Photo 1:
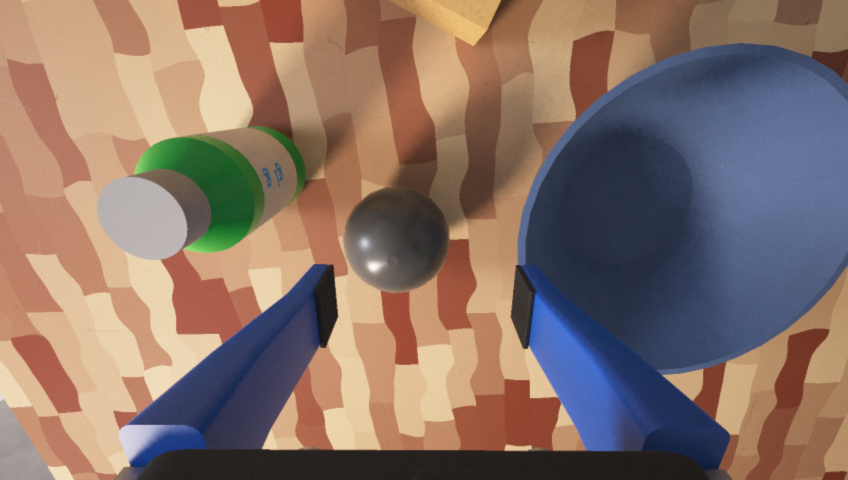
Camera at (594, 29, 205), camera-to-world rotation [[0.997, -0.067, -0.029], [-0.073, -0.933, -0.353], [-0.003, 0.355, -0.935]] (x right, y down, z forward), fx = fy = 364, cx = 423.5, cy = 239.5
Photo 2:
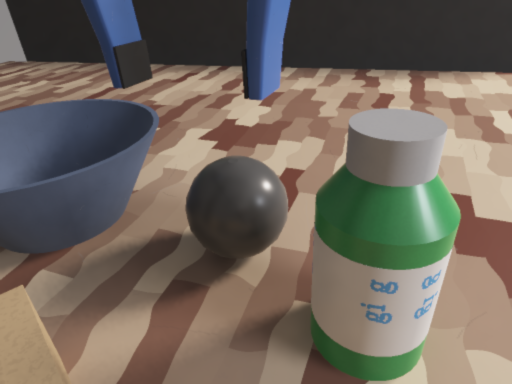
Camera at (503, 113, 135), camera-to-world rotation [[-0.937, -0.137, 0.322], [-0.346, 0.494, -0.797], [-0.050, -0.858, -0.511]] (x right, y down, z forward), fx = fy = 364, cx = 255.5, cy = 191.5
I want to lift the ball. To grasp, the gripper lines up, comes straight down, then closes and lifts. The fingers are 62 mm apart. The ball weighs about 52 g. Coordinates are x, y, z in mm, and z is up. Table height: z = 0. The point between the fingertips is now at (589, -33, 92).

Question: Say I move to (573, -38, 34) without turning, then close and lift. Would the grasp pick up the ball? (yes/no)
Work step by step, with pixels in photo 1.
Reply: Open fingertips: (332, 245) and (454, 245)
Their height above the table: 34 mm
Way in: clear.
The fingers overlap it by 21 mm from their tips.
Width at the pads: 52 mm
Once gripped, the pads press on it about 10° from head-on.
Weight: about 52 g
Center of mass: (397, 239), 1 mm horizontally from the middle of where it's gripped
The pads can hold that.
Answer: yes

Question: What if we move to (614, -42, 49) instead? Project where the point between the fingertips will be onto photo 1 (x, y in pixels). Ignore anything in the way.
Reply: (478, 261)

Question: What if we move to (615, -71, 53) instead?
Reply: (483, 316)

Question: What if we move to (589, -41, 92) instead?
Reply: (426, 311)

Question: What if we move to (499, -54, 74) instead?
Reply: (216, 328)

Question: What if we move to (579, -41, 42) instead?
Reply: (403, 258)

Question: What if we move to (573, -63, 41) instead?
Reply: (397, 296)

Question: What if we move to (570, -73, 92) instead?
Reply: (381, 384)

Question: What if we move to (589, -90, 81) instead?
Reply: (434, 394)
